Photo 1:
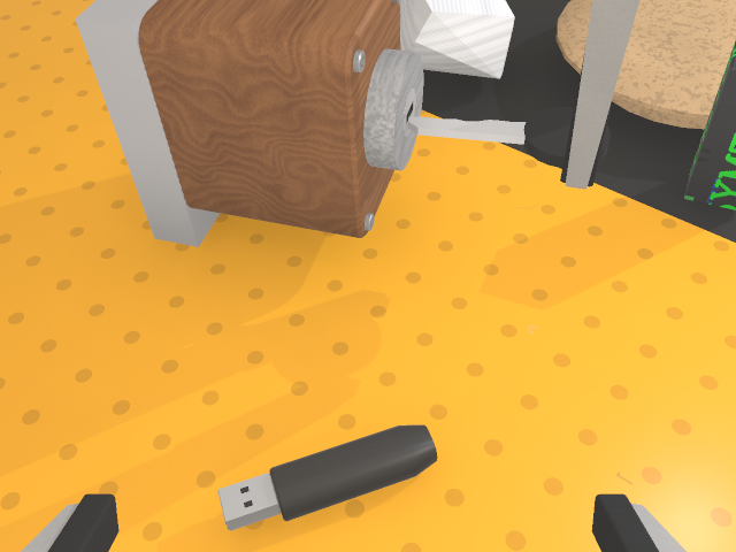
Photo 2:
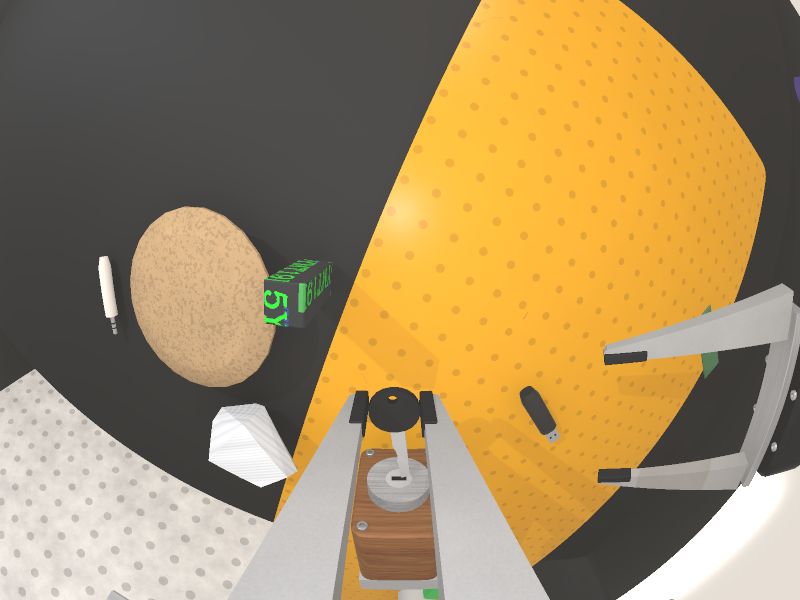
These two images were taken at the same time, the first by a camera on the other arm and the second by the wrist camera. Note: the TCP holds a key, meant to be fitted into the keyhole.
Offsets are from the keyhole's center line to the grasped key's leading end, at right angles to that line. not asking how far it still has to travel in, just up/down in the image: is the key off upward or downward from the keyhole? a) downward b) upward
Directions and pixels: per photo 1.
a
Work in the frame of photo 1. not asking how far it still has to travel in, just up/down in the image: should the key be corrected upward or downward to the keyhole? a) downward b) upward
b
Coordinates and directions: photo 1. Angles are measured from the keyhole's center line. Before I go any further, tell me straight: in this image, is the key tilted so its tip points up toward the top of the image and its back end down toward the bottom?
No
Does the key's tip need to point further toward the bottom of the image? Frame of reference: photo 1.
No
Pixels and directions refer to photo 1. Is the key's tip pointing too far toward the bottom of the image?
Yes
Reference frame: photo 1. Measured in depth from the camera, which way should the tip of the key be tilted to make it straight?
Away from the camera
